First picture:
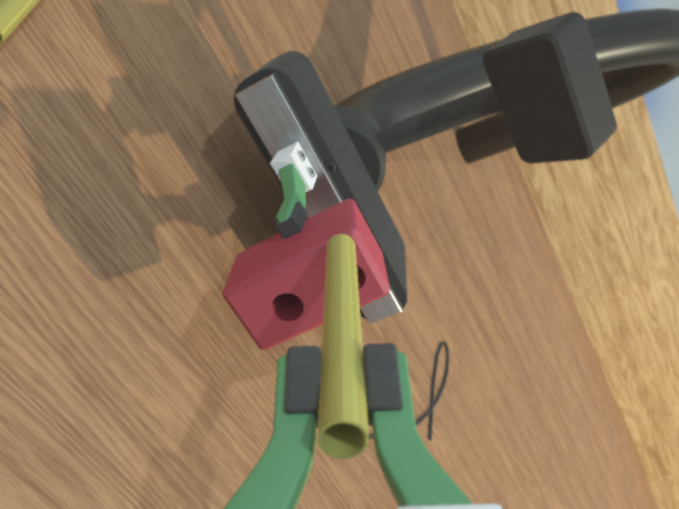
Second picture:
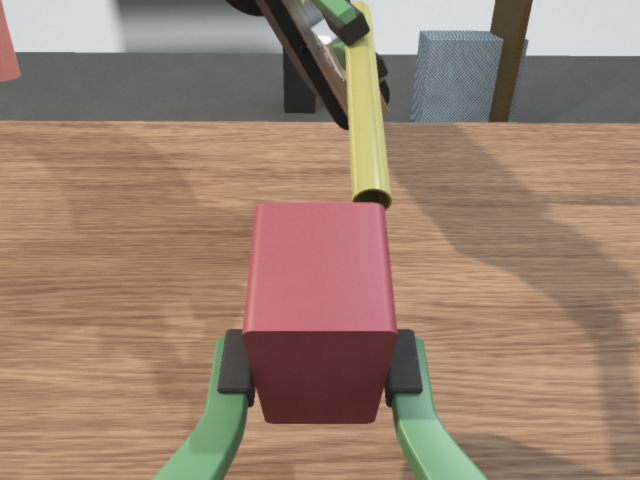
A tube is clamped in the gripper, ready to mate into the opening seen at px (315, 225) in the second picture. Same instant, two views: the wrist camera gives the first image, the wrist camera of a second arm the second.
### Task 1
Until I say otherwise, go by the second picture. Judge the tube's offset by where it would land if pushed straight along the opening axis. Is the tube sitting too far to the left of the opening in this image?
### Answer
No

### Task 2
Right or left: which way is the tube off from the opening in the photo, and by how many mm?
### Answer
Right, 13.0 mm

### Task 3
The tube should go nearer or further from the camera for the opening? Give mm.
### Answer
Further, 2.9 mm.
